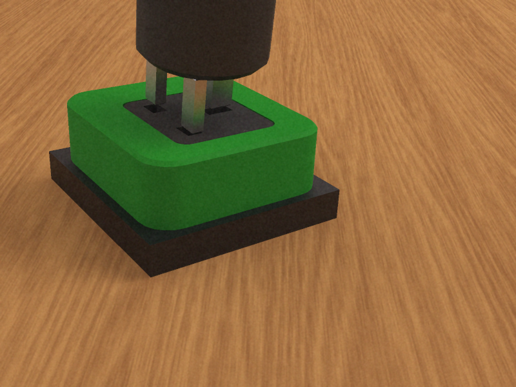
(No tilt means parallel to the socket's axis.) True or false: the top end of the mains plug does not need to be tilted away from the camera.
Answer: False

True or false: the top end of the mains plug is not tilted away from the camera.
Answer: True

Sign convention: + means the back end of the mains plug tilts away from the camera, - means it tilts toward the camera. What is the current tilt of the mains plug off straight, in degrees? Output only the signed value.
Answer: -5

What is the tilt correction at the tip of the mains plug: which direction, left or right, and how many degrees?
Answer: Right, 3°
